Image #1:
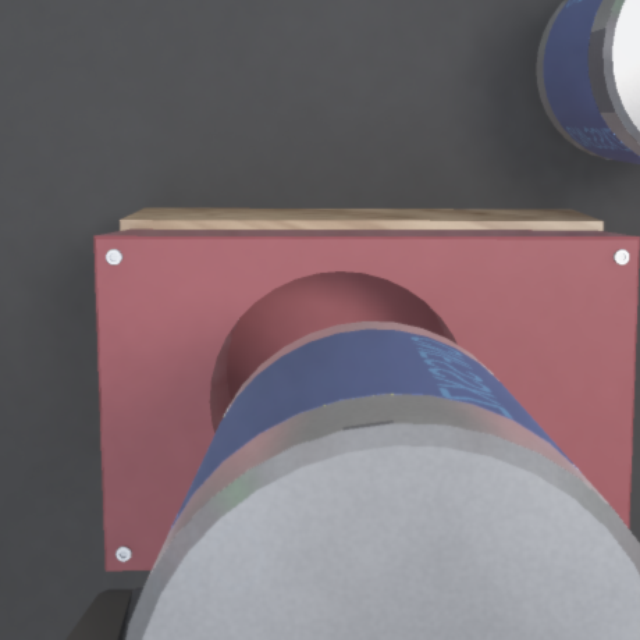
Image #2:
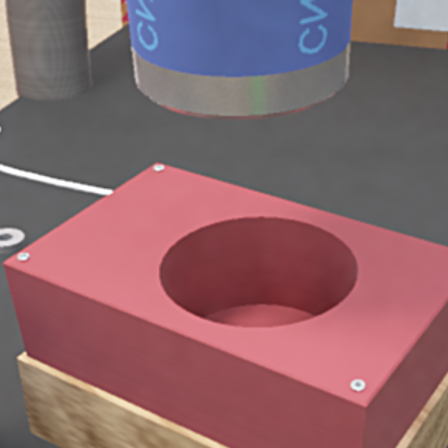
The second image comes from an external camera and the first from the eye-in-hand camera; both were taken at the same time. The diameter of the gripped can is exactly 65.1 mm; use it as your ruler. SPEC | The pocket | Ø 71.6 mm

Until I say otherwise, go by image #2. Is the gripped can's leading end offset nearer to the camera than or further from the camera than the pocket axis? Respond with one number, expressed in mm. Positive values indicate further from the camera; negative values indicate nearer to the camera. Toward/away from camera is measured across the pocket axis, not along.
4
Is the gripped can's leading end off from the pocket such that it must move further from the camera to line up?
No
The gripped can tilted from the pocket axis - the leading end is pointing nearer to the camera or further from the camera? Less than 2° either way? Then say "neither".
neither
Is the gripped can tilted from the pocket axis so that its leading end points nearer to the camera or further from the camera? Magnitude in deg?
0°
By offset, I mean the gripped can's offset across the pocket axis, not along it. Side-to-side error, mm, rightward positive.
-4 mm
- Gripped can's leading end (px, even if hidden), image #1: x=371, y=477
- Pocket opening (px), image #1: x=341, y=400
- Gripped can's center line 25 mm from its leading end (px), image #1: x=378, y=520
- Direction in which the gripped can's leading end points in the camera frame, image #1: [-0.07, -0.12, 0.99]
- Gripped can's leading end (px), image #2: x=242, y=78
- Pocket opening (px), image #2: x=258, y=267
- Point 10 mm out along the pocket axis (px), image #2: x=258, y=243
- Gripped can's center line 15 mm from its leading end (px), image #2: x=240, y=28
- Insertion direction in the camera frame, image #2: [0.02, 0.76, 0.65]
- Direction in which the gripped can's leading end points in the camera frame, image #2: [0.02, 0.76, 0.65]
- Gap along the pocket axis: 67 mm
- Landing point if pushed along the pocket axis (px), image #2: x=246, y=261
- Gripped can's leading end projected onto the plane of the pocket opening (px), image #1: x=360, y=403
